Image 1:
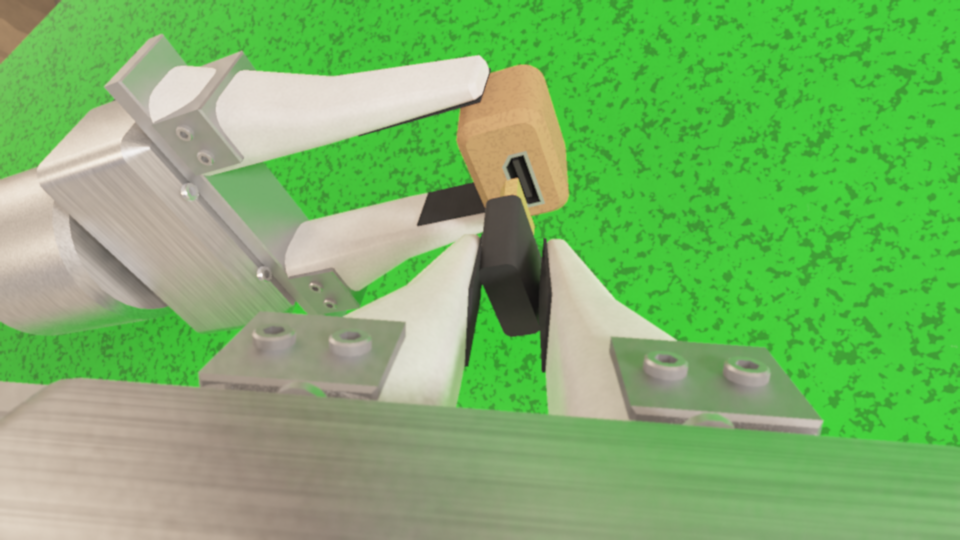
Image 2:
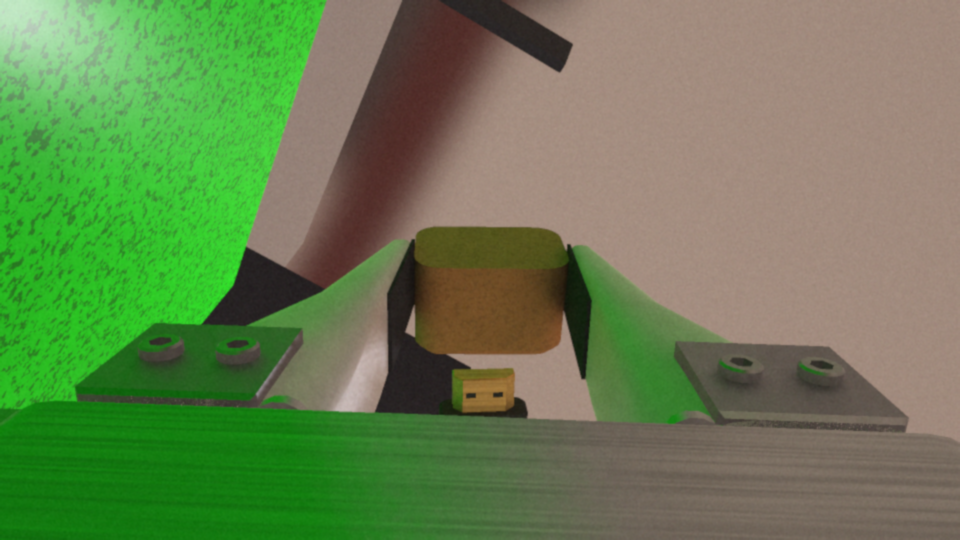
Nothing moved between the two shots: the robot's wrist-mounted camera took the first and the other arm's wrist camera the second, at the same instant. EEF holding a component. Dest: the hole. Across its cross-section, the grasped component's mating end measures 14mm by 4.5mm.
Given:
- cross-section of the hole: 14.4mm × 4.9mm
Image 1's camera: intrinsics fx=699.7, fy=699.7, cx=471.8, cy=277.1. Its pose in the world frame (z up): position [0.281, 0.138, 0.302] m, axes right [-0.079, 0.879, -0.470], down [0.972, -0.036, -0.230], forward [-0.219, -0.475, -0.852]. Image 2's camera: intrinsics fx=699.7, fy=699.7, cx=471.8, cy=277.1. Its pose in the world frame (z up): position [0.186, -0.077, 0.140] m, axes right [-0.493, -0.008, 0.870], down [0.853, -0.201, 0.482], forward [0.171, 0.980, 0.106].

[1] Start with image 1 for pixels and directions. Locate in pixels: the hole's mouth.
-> (522, 181)
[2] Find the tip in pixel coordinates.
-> (516, 204)
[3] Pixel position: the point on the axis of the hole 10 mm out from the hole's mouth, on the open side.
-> (522, 209)
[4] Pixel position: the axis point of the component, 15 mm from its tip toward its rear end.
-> (513, 250)
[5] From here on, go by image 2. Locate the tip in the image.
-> (483, 373)
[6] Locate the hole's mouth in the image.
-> (474, 330)
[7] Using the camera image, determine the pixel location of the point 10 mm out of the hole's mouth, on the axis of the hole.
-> (473, 368)
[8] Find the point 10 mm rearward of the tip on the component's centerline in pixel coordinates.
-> (483, 410)
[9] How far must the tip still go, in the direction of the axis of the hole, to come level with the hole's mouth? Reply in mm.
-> 10.9 mm
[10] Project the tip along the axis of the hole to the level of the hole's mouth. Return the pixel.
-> (485, 332)
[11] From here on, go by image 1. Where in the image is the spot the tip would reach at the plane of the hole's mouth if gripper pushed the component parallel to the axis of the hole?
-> (516, 173)
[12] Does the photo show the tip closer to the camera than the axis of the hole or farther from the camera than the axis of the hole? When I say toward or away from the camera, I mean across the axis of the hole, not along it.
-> closer
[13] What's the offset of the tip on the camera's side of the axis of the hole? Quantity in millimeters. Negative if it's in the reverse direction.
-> +2.1
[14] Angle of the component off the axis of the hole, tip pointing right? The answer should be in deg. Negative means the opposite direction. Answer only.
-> +2
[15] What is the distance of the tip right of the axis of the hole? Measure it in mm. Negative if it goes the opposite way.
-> -1.3
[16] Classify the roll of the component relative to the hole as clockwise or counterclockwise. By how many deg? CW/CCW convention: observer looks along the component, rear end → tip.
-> 1° clockwise
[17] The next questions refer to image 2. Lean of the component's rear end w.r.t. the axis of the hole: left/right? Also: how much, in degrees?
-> 1° right
